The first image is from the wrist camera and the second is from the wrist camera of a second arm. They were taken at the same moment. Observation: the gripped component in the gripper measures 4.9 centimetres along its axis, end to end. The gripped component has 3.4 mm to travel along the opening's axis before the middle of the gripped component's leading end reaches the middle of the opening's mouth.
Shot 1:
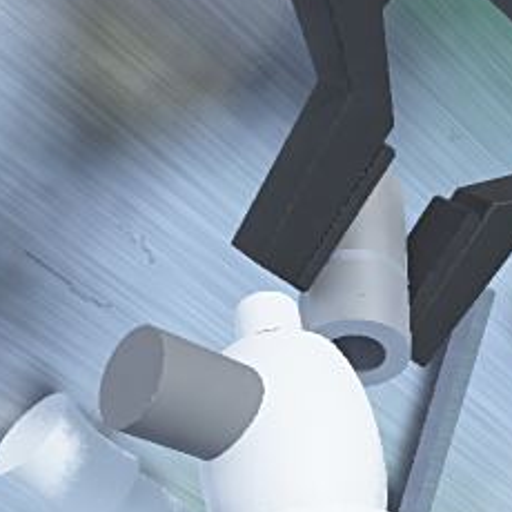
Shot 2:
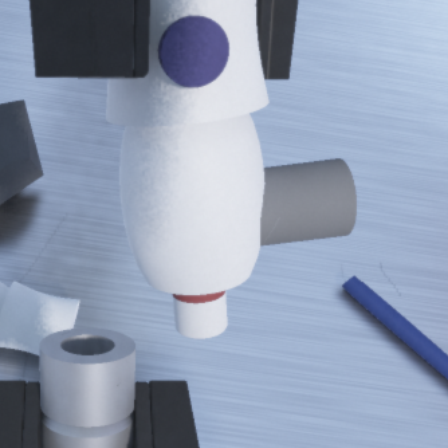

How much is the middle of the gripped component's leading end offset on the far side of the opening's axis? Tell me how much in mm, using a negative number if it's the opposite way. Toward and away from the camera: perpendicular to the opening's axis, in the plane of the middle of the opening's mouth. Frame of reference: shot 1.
-11.9

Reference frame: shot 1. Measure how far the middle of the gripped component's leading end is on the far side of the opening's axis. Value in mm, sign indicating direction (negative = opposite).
-11.9

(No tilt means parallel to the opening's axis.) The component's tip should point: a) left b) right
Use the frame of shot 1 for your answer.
b

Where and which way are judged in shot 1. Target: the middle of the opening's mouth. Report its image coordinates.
(353, 354)

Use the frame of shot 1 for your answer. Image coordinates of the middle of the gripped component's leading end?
(265, 311)

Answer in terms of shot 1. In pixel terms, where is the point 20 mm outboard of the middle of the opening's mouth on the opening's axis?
(354, 503)

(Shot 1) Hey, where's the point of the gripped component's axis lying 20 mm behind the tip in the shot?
(292, 469)

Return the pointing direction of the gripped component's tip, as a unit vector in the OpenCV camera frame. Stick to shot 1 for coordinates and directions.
[-0.17, -0.79, 0.59]

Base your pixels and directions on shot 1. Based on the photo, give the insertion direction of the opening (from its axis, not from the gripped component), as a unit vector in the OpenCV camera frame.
[0.01, -0.80, 0.60]

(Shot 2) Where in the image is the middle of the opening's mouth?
(87, 344)

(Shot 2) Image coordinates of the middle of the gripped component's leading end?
(201, 326)

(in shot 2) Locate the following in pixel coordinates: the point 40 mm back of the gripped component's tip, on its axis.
(179, 16)

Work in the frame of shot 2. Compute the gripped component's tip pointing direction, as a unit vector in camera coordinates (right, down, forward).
[0.13, 0.92, 0.37]

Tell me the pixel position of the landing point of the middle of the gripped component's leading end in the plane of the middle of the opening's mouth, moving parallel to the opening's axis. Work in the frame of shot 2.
(200, 350)

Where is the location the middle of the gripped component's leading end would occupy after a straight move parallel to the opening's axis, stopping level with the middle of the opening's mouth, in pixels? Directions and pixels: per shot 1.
(266, 287)

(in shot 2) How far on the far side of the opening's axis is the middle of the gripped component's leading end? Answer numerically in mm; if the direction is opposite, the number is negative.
-0.5
